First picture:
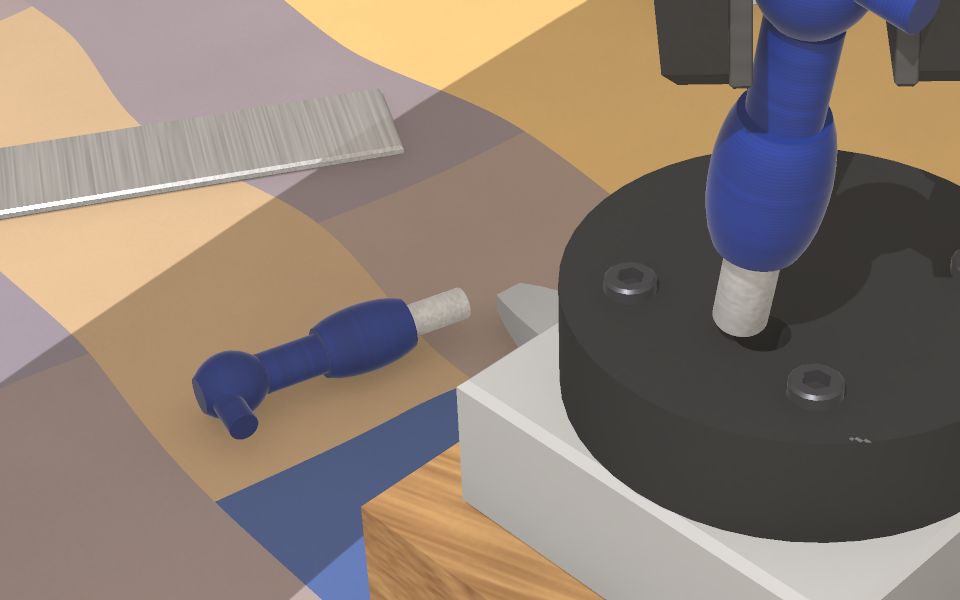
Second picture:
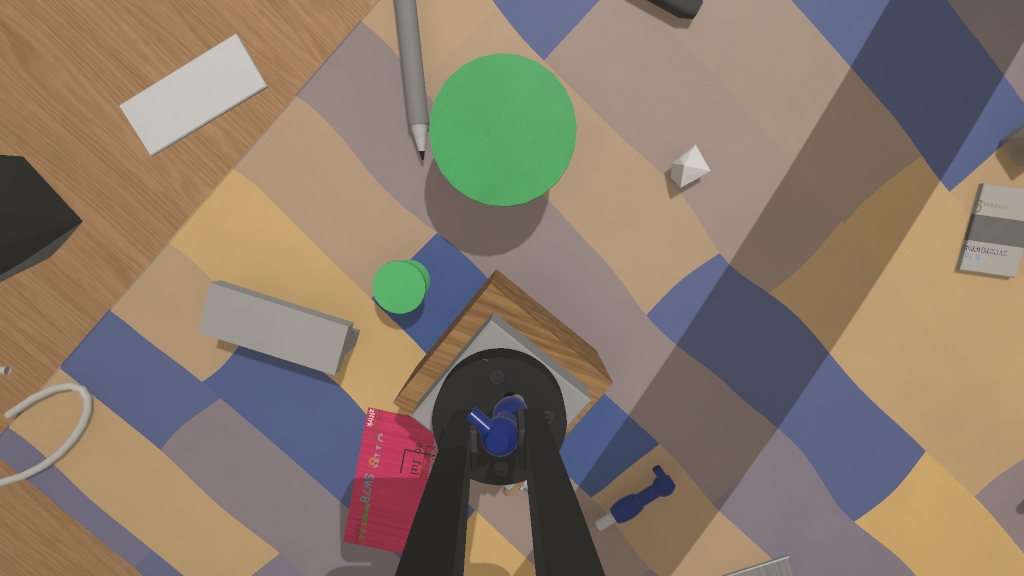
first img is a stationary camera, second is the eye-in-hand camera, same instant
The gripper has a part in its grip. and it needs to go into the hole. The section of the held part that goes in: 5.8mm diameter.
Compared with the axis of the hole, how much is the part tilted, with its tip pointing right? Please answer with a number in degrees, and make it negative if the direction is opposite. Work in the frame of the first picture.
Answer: -6

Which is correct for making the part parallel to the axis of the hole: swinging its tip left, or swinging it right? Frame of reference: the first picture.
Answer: Right

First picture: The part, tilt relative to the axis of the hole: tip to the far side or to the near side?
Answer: Far side

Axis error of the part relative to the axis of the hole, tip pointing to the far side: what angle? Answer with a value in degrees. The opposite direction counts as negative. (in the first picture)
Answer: +8

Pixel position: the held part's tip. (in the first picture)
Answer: (739, 317)

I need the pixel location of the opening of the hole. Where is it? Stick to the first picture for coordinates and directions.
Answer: (761, 332)

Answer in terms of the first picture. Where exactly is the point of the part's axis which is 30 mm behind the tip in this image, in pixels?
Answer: (788, 96)

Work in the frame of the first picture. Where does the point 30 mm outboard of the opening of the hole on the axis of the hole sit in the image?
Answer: (778, 86)

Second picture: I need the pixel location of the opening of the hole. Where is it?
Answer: (510, 399)

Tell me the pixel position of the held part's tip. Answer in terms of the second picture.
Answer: (516, 401)

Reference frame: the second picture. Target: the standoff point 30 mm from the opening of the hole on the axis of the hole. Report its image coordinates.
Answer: (508, 432)

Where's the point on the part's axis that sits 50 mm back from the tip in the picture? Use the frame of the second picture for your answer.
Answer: (497, 441)

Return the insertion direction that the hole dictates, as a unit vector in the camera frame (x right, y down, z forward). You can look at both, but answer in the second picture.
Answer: [0.02, -0.16, 0.99]

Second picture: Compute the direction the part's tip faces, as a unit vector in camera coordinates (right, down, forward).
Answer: [0.12, -0.02, 0.99]

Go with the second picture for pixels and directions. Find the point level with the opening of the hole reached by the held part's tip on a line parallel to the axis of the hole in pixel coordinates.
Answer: (516, 400)

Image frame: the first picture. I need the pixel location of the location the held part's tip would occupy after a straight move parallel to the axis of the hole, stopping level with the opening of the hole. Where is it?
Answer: (738, 331)

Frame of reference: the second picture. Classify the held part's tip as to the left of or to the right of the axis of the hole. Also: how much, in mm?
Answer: Right, 2 mm

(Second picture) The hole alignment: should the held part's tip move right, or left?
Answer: Left
